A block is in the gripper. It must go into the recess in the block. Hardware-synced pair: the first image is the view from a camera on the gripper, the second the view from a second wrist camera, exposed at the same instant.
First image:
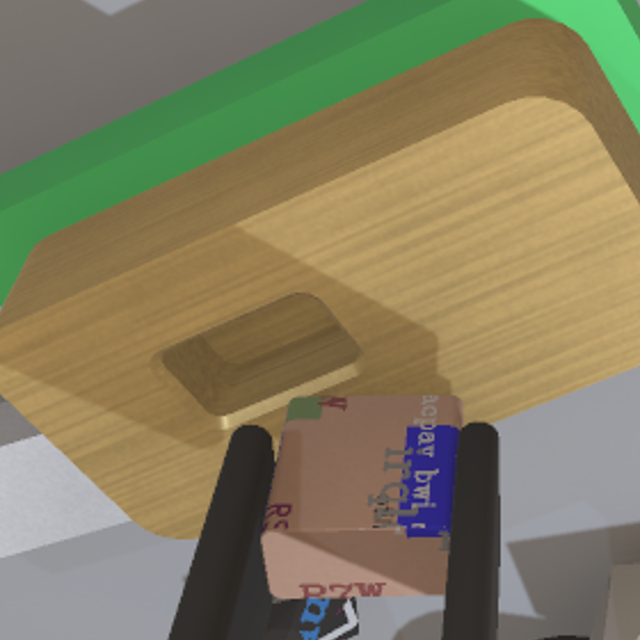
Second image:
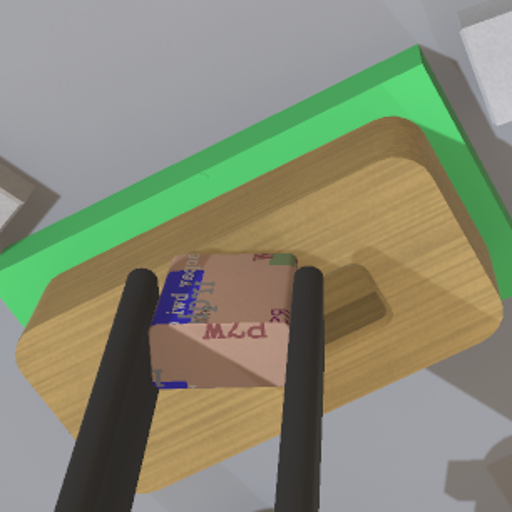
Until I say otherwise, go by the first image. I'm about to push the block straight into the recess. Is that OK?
No. Turn the block 28° anticlockwise, as seen from its tail end. Move the block 16.7 mm to the left and 5.9 mm toward the viewer. Then slide it straight in.
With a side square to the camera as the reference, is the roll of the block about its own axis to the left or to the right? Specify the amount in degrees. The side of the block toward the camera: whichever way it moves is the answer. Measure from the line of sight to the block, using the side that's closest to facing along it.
9° left
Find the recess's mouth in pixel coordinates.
[258, 363]
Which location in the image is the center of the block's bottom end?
[378, 428]
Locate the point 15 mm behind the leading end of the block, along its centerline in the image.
[366, 516]
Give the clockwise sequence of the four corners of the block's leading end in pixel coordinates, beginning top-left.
[287, 395], [462, 393], [465, 460], [296, 462]
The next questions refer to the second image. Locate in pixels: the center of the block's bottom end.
[236, 283]
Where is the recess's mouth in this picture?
[319, 318]
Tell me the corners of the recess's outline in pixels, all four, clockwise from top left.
[247, 317], [357, 265], [390, 318], [282, 368]
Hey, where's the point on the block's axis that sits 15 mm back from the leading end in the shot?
[226, 330]
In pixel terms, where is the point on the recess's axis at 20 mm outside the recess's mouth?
[316, 385]
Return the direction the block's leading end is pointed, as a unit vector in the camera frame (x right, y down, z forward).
[-0.07, -0.34, 0.94]
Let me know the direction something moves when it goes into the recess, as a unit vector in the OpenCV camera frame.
[-0.07, -0.35, 0.93]
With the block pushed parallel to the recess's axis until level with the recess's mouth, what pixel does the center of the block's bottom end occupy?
[237, 276]
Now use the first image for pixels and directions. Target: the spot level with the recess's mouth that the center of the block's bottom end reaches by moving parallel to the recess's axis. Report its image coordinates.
[380, 415]
